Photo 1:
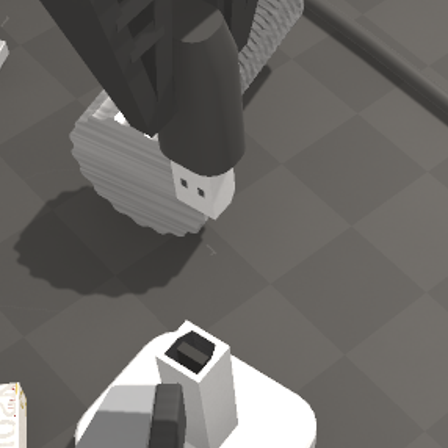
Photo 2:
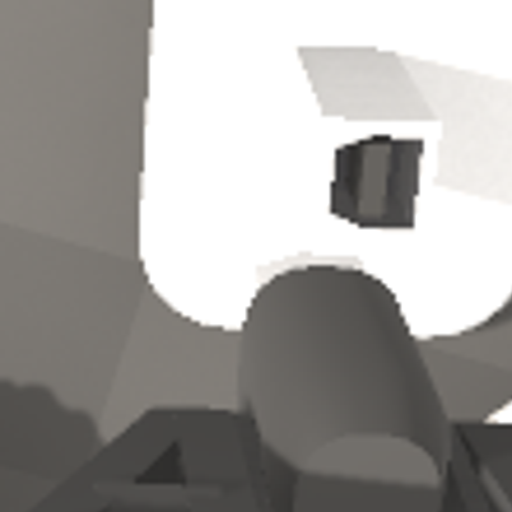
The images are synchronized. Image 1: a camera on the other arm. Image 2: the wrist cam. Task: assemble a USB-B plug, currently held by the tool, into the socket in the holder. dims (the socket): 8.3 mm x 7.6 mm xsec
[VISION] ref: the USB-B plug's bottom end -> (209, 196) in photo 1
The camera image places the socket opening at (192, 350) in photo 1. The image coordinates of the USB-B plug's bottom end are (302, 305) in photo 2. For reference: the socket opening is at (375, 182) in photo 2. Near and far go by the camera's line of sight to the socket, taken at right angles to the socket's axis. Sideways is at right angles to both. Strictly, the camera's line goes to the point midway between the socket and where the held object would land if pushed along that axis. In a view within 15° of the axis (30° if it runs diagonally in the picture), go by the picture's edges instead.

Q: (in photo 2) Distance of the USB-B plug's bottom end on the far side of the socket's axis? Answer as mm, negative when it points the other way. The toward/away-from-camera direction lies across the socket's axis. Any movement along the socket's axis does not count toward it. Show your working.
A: Photo 2: tip at (302, 305), socket at (375, 182)
Photo 1: tip at (209, 196), socket at (192, 350)
Let g be the gap along the axis, d the offset away from photo 2's camera, and s the offset to the right in photo 2
s ≈ -8.5 mm
In photo 2 it looks 5.7 mm out along the axis: 0.28 g + 0.96 d + 0.08 s = 5.7
In photo 1 it looks 25.3 mm out along the axis: 0.53 g + 0.3 d - 0.79 s = 25.3
Solving: g = 37.5 mm, d = -4.3 mm
Answer: -4.3

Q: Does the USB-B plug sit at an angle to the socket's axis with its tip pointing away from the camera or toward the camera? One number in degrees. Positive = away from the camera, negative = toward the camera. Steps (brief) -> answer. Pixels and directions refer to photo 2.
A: If it were straight, the USB-B plug would be seen about 19° from end-on
It's seen about 19° from end-on
Its tail end leans 19 - 19 = 0°
Answer: 0
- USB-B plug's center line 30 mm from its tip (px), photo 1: (191, 61)
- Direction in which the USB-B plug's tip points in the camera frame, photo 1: [0.00, 0.48, 0.88]
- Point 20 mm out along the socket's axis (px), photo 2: (404, 247)
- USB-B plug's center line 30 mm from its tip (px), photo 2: (348, 465)
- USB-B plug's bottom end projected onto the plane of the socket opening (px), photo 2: (266, 173)
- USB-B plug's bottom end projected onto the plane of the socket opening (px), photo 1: (223, 318)

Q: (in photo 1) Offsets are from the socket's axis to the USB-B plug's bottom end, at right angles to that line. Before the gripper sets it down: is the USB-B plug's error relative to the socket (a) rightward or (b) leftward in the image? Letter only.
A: a

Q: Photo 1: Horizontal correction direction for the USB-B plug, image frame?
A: left
